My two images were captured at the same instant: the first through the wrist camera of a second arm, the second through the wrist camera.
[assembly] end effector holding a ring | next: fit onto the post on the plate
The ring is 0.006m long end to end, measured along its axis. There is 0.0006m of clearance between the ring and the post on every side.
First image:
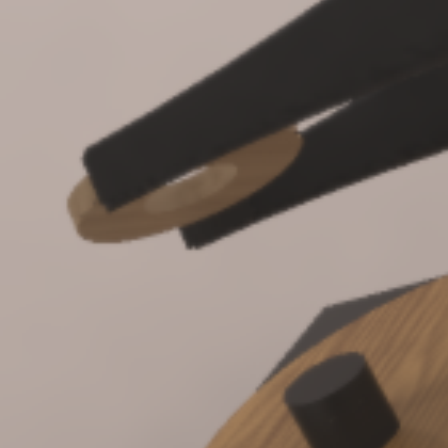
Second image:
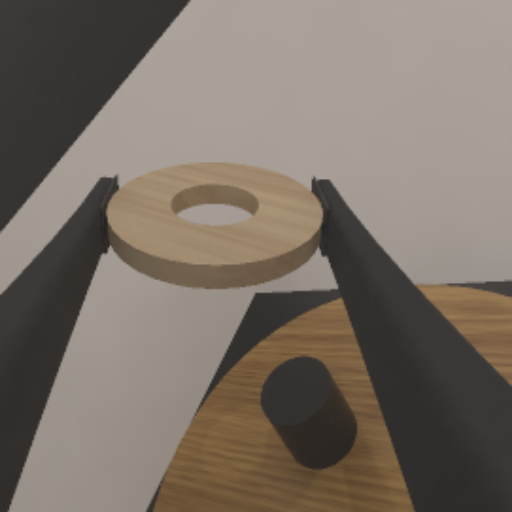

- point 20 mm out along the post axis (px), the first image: (282, 305)
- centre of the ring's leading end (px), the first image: (190, 188)
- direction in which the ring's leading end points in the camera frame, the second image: [-0.01, 0.94, 0.33]
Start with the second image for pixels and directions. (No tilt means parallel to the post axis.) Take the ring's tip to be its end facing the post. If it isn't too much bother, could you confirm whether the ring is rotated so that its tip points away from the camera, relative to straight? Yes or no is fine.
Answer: Yes
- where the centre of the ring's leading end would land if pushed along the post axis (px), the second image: (301, 367)
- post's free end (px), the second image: (294, 388)
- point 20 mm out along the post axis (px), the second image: (262, 336)
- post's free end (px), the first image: (323, 378)
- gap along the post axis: 52.4 mm
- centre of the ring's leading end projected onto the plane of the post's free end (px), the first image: (300, 383)
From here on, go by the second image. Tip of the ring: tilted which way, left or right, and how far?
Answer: 27.4° to the left
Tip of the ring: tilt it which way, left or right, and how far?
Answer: 27.4° to the right
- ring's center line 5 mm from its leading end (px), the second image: (214, 206)
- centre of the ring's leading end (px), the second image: (214, 223)
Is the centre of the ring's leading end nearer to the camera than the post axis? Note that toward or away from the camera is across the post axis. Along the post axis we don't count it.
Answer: no
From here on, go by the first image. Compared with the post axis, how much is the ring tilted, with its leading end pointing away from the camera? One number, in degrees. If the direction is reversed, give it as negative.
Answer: -28.4
